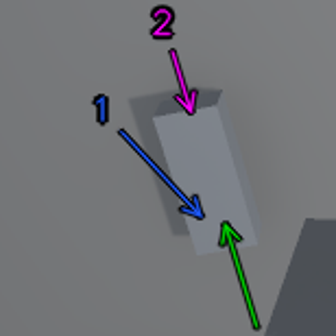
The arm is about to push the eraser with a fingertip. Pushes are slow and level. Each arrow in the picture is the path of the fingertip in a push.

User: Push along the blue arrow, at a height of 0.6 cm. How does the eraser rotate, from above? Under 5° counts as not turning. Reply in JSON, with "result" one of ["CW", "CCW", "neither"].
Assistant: {"result": "CCW"}
